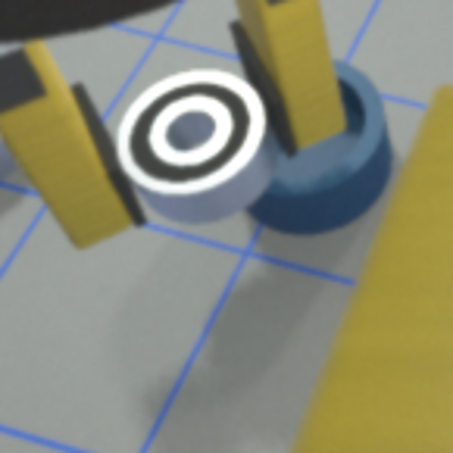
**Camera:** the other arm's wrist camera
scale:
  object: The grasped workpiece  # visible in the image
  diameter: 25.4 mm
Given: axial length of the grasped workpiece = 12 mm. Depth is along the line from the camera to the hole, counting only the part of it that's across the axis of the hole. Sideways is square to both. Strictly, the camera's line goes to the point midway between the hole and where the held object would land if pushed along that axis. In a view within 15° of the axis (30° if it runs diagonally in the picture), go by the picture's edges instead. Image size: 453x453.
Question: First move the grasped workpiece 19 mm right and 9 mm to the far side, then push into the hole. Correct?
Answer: No. Tilt the grasped workpiece's tail end 2 deg right, pivoting on its leading end. Then make that move, and push it straight in.

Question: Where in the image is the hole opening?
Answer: [301, 122]

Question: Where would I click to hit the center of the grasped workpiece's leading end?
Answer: [208, 162]

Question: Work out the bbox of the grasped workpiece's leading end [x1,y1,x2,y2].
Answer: [138, 105, 277, 224]

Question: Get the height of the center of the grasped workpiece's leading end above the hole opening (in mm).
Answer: 11 mm

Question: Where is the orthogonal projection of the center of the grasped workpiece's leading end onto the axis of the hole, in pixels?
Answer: [291, 92]

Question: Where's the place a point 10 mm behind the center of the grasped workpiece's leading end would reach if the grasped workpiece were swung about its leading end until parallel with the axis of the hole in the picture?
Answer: [195, 134]
